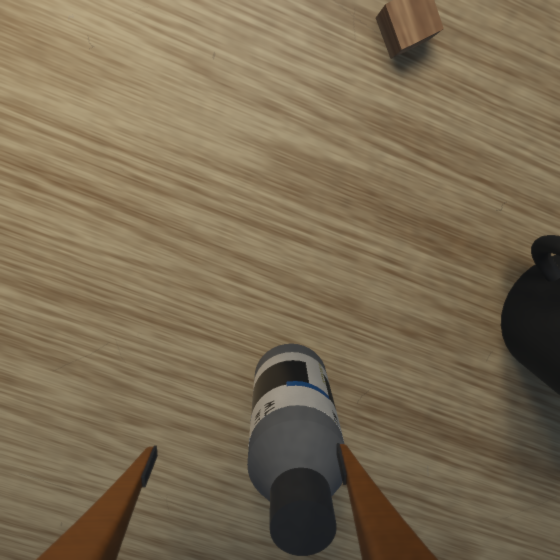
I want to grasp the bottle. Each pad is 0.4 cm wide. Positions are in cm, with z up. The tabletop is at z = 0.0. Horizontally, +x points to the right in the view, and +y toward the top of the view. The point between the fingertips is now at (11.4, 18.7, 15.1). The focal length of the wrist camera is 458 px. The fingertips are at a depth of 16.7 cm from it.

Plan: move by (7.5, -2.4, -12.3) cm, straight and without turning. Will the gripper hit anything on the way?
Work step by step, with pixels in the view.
Path of the gripper's tip: (247, 449) to (375, 363)
Height above the table: 15.1 cm to 2.7 cm
After 10.3 cm, a finger hits the bottle at (290, 420).
Answer: Yes.

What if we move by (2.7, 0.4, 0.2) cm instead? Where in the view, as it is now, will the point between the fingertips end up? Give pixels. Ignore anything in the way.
(320, 442)

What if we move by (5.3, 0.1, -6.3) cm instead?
(360, 368)

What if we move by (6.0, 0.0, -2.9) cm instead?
(391, 405)

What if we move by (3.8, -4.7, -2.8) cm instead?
(335, 500)

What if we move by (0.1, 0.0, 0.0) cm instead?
(250, 449)

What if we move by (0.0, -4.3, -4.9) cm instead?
(254, 465)

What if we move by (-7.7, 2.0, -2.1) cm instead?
(53, 375)
